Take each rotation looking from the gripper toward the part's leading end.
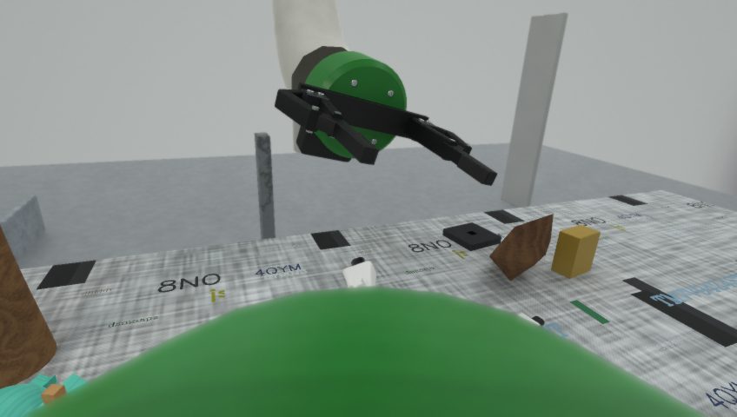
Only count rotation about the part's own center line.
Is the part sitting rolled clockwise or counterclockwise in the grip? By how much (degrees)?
counterclockwise, 19°
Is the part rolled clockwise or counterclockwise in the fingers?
counterclockwise
